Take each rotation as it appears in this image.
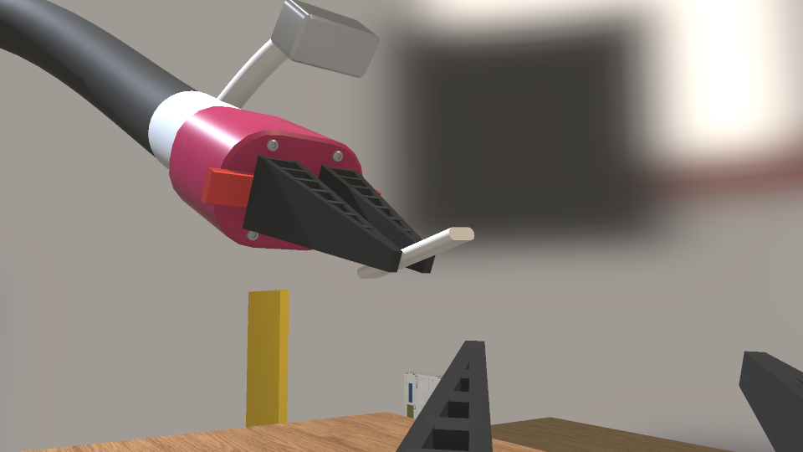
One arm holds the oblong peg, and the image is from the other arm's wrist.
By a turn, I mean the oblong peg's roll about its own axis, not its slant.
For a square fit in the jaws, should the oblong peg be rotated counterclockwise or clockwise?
Clockwise
